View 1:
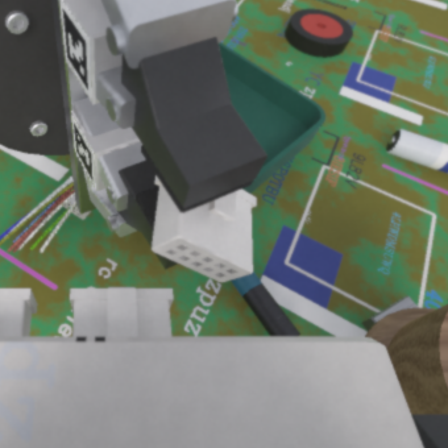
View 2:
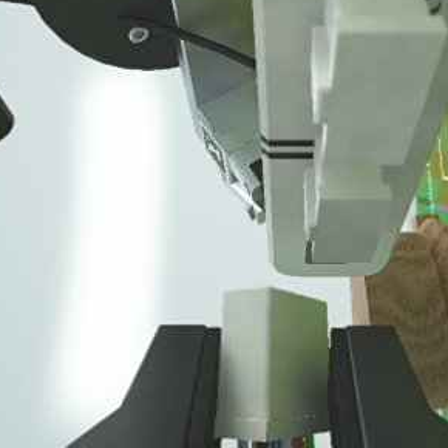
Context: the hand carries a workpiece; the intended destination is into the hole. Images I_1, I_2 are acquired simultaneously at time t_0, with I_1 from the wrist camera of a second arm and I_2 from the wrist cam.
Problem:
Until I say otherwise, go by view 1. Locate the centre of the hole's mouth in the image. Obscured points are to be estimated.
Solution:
(267, 351)
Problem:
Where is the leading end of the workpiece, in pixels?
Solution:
(202, 262)
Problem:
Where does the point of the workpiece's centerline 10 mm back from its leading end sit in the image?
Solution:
(204, 215)
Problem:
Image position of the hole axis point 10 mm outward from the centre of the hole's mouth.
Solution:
(256, 298)
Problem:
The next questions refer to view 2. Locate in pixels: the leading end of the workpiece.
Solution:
(278, 296)
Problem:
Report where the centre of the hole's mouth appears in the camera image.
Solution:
(329, 245)
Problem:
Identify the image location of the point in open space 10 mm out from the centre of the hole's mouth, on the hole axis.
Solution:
(332, 299)
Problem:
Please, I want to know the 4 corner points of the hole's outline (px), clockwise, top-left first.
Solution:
(308, 223), (357, 223), (347, 264), (304, 264)
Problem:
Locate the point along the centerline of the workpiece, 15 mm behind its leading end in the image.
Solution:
(277, 413)
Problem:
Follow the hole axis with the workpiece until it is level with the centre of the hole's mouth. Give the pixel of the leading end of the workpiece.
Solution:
(278, 215)
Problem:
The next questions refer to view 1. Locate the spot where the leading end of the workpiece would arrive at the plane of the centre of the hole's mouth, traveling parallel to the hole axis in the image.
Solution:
(213, 338)
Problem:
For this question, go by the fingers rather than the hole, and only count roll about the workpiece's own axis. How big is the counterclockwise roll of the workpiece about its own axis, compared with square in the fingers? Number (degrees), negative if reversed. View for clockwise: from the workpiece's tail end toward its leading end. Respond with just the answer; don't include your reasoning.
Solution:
31
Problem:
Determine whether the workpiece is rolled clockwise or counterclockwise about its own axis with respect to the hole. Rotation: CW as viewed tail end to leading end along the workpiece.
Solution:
counterclockwise
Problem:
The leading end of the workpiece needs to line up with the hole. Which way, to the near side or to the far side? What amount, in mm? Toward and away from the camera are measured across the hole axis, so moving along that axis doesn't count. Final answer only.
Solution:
far side, 13.0 mm
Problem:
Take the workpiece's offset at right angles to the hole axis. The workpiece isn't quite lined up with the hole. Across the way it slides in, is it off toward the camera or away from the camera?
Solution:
toward
